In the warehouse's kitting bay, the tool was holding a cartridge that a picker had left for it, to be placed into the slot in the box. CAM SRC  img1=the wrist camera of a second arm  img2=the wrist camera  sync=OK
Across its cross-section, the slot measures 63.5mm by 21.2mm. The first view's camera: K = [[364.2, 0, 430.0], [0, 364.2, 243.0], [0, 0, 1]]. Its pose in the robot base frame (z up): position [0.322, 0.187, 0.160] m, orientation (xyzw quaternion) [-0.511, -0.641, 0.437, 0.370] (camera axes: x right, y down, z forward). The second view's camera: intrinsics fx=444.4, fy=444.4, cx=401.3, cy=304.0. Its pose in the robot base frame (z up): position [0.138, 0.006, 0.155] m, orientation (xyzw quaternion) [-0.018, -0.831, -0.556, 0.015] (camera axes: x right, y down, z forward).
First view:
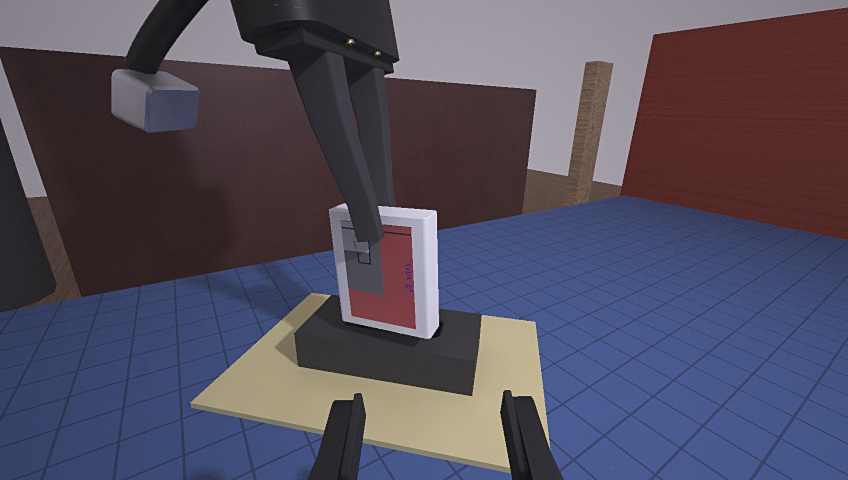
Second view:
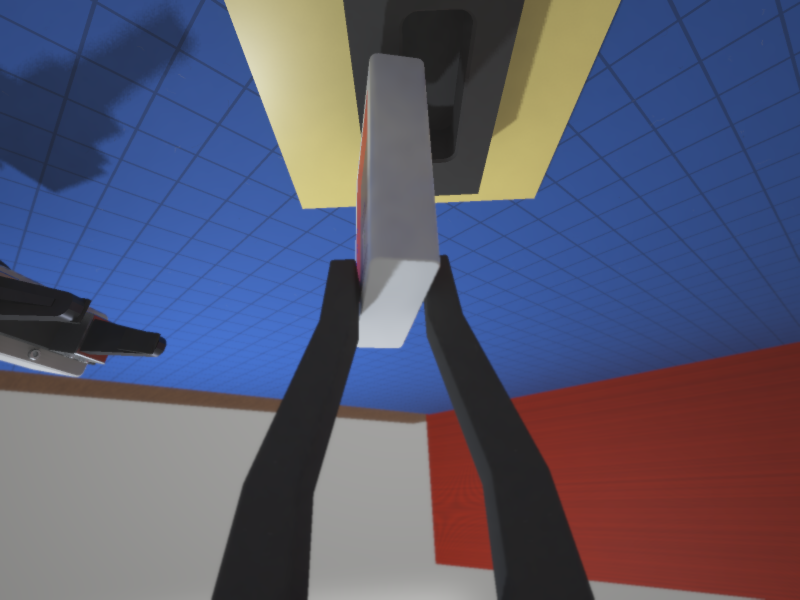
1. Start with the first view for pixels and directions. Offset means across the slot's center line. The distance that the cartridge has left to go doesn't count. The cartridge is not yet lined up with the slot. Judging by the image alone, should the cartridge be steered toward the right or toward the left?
Toward the right

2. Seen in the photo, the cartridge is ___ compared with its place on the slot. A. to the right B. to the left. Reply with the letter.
B

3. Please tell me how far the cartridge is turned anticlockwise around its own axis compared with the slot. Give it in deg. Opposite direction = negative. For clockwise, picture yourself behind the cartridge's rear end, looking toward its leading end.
-10

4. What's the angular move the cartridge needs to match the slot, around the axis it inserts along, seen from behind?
10 degrees counterclockwise

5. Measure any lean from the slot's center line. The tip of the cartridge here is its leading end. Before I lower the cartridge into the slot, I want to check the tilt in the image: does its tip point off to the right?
Yes

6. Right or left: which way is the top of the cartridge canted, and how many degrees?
Left, 3 degrees

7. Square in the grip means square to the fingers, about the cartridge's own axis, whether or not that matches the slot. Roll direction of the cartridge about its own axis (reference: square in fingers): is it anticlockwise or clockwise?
clockwise

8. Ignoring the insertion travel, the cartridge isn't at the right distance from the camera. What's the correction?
Move it farther from the camera.
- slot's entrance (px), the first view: (393, 321)
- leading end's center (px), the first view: (389, 322)
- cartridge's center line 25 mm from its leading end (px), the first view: (387, 285)
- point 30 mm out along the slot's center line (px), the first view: (393, 280)
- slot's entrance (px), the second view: (433, 100)
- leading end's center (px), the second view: (385, 132)
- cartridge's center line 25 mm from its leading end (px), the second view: (386, 188)
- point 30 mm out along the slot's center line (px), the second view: (439, 169)
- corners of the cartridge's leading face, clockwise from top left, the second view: (370, 51), (425, 58), (395, 189), (356, 185)
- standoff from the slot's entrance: 11 mm
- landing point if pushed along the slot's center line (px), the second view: (384, 109)
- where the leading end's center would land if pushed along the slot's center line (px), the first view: (389, 337)

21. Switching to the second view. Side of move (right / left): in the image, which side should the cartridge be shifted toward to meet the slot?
Right
